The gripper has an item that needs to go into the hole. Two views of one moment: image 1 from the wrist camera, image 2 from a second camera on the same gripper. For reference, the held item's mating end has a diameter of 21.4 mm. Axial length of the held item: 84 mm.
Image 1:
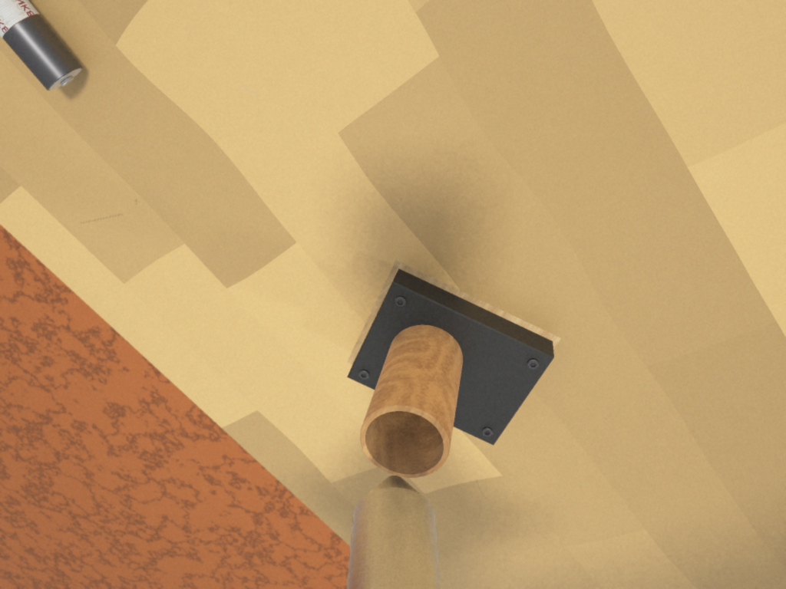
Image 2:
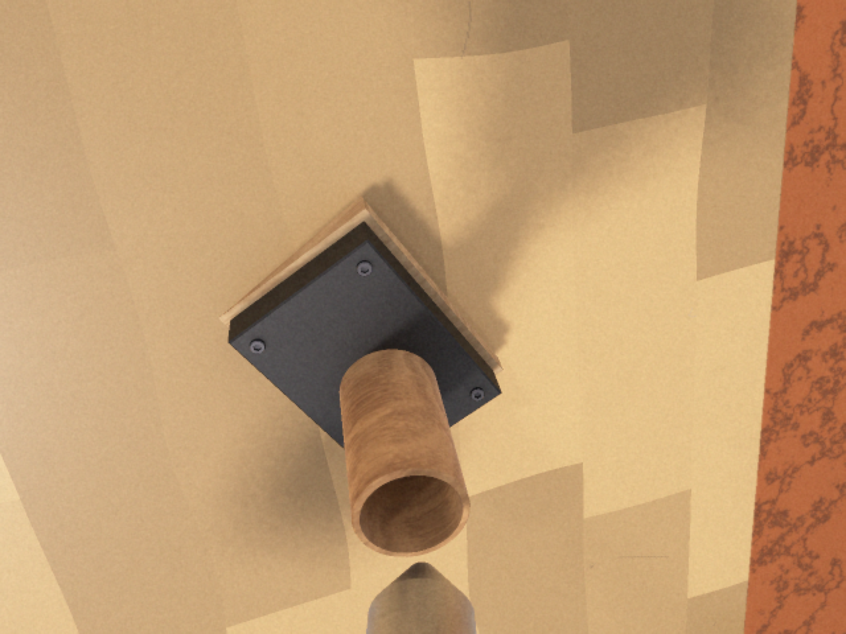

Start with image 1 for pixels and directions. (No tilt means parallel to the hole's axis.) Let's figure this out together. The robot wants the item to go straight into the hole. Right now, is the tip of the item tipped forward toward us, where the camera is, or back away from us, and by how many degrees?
Back away from us, 2 degrees.
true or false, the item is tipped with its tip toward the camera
false
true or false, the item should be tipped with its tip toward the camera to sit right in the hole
true
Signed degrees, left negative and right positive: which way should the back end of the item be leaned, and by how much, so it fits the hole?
-10°
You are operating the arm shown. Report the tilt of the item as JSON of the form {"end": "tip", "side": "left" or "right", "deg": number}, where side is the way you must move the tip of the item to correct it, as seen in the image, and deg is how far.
{"end": "tip", "side": "right", "deg": 10}
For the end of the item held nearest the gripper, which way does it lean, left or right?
right
